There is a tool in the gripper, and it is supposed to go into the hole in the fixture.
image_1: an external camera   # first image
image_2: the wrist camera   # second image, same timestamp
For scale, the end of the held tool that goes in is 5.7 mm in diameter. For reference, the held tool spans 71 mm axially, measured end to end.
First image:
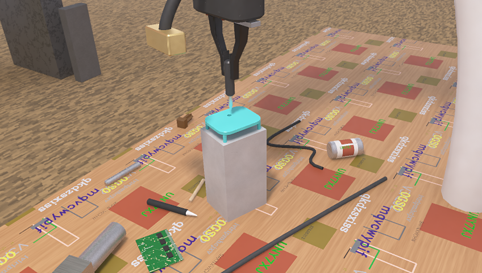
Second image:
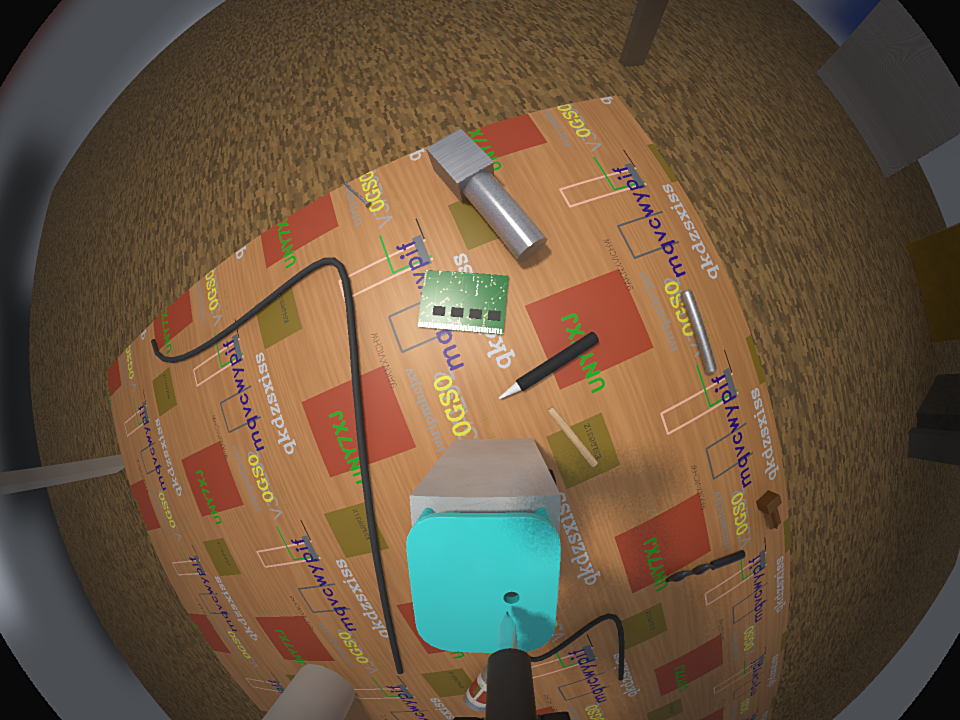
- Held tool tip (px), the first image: (230, 110)
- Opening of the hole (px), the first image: (229, 115)
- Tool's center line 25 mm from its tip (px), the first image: (230, 93)
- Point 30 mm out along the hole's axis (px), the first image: (228, 95)
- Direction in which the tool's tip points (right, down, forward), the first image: [0.03, 0.88, 0.48]
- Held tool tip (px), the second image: (506, 612)
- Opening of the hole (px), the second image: (511, 597)
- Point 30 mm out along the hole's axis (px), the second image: (512, 651)
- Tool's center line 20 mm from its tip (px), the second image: (508, 650)
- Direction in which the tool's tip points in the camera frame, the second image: [0.04, 0.03, 1.00]
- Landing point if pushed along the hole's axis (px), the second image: (506, 601)
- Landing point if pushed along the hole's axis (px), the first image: (231, 115)

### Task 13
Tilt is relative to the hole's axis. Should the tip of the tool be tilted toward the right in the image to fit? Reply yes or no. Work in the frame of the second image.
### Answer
yes

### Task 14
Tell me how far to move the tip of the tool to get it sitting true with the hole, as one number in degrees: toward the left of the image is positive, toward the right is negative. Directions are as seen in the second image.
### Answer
-2°

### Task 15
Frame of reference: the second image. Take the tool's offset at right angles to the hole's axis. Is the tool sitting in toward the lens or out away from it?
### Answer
out

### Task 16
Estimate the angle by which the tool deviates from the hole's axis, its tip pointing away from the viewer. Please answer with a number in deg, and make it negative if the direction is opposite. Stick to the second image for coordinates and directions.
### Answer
-2

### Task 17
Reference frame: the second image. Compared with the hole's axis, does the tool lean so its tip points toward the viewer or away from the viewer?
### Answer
Toward

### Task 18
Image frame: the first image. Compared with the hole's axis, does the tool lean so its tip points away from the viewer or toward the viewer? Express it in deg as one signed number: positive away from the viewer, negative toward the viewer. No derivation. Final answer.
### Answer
-2
